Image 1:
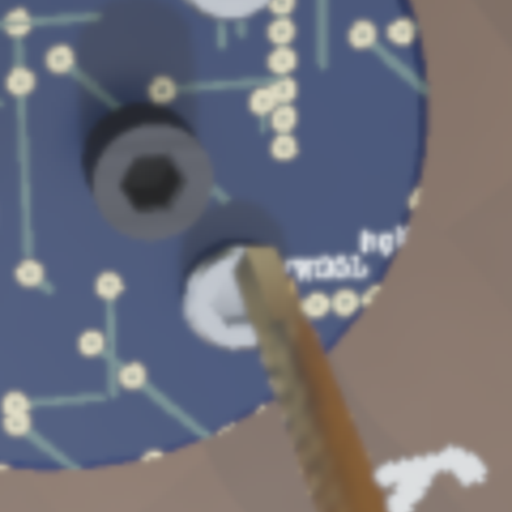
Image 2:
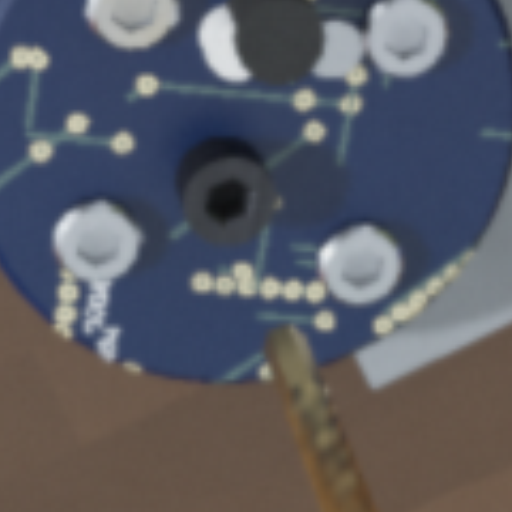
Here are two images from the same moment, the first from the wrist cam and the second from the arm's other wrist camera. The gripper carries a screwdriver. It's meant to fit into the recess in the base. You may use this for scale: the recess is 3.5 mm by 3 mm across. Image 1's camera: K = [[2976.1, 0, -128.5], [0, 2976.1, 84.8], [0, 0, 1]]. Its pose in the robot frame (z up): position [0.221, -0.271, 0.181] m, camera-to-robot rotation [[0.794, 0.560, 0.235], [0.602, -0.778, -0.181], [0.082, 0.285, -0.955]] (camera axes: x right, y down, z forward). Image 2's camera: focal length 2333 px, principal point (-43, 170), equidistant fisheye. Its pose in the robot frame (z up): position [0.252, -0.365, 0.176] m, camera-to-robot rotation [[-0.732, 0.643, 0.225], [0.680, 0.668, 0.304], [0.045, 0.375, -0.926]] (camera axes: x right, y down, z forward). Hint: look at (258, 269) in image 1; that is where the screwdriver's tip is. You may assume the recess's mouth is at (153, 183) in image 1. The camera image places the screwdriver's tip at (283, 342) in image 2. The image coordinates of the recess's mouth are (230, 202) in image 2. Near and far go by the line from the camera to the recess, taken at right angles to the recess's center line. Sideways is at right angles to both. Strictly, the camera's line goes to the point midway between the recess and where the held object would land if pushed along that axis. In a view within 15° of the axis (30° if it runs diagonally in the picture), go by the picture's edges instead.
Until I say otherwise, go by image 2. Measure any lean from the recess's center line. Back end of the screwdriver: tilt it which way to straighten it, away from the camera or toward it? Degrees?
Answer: Away from the camera, 4°
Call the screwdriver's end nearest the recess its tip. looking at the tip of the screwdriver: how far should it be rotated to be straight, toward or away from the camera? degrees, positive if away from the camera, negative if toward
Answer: -4°
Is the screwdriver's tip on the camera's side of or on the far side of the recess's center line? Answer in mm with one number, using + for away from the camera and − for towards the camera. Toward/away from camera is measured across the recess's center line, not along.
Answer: 2.7
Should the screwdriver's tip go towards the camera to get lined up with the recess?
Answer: Yes
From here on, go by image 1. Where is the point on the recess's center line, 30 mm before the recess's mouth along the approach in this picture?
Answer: (259, 377)
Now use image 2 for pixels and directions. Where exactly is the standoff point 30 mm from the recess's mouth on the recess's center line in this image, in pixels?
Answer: (301, 387)
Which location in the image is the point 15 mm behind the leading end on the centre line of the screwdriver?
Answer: (319, 435)
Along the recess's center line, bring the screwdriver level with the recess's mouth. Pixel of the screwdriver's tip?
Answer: (240, 233)
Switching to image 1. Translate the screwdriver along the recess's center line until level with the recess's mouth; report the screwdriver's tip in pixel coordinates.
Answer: (193, 159)
